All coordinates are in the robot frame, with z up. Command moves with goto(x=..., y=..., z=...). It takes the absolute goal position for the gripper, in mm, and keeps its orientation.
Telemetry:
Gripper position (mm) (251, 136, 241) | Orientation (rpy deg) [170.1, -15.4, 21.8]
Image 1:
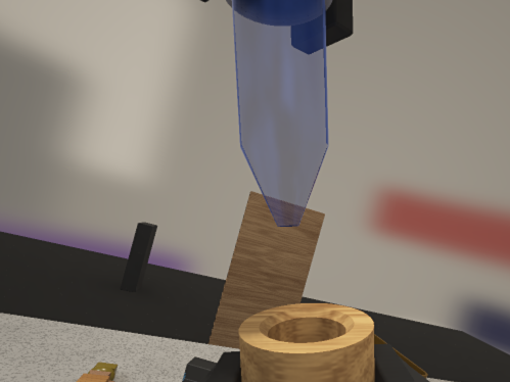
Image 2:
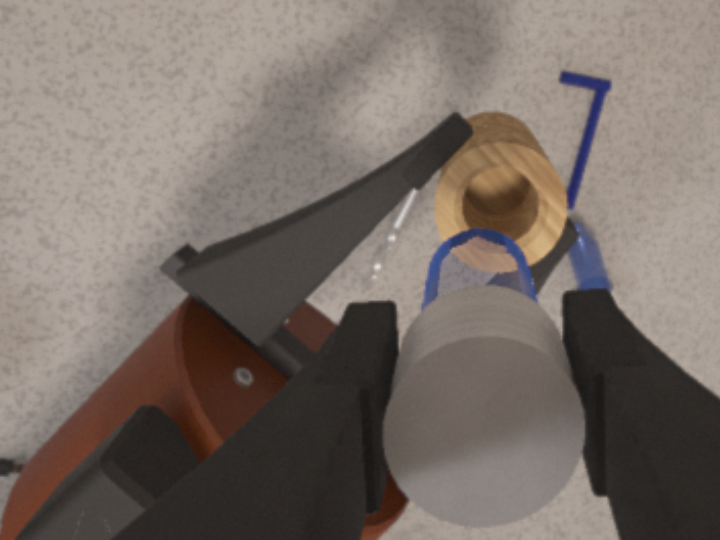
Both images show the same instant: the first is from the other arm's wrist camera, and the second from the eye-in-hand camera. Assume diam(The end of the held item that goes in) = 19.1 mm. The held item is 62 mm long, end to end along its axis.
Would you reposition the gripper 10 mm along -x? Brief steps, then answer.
Now at (251, 136, 241)
Move by (-10, 0, 0)
x: 251 - 10 = 241
y: 136 + 0 = 136
z: 241 + 0 = 241
So: goto(x=241, y=136, z=241)
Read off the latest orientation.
[170.1, -15.4, 21.8]
